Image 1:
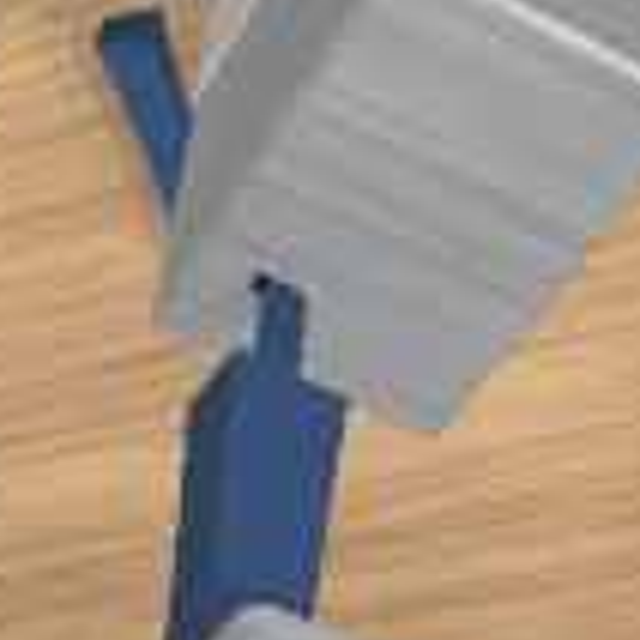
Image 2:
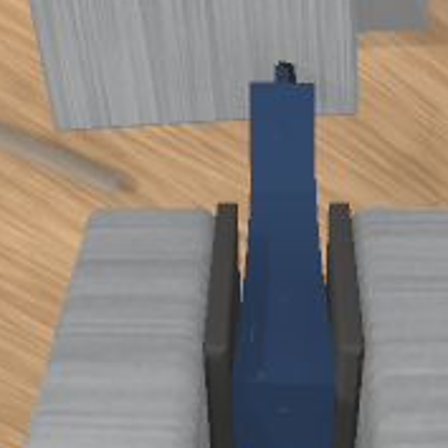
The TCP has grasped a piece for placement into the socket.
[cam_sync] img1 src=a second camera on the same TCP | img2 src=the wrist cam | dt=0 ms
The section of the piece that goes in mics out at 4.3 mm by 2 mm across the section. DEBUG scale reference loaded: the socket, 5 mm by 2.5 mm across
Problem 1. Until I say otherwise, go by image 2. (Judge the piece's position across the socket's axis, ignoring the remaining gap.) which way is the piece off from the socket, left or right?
left

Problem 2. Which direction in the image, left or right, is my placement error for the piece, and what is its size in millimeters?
Left, 1 mm
